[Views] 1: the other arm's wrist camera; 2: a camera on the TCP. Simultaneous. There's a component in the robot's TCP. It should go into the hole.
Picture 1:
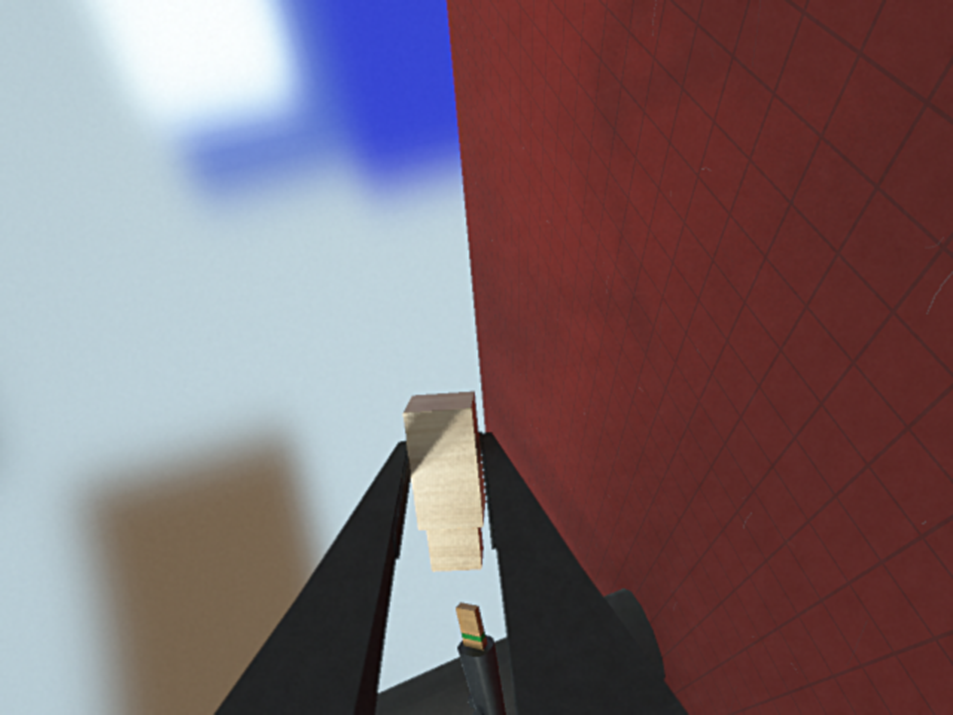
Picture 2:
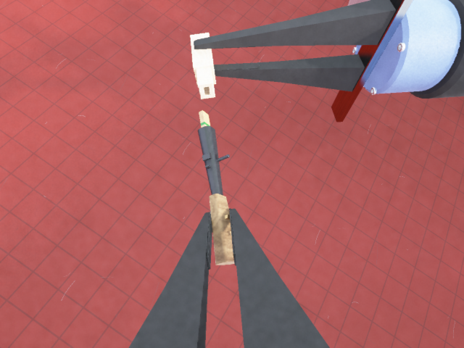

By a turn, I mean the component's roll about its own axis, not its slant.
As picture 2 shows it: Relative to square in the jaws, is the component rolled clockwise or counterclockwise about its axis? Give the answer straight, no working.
counterclockwise
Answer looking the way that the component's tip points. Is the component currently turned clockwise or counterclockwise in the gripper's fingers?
counterclockwise
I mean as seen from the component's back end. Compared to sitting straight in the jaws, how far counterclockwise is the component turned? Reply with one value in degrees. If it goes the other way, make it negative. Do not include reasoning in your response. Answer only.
+26.5
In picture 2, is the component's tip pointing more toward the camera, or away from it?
away
